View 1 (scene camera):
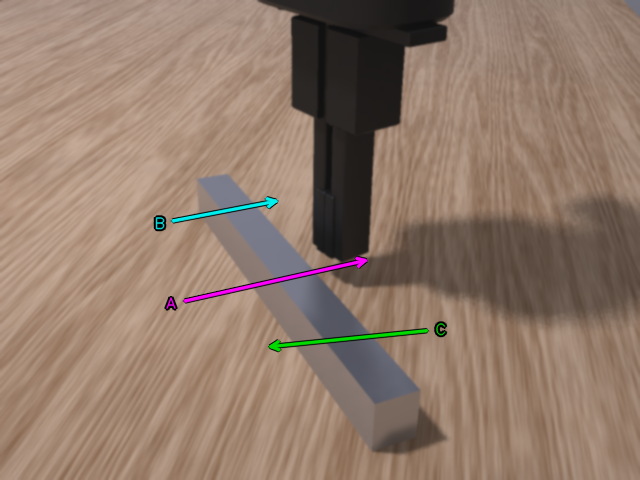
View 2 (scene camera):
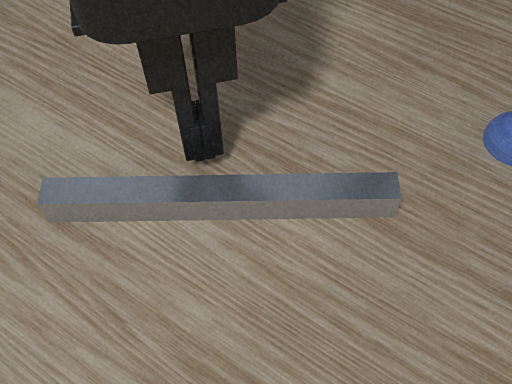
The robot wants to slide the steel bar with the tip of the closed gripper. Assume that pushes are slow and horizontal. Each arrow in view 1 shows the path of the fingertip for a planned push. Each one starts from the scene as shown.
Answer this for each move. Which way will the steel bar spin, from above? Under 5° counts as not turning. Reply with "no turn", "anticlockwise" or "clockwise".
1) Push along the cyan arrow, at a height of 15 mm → clockwise
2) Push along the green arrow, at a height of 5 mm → clockwise
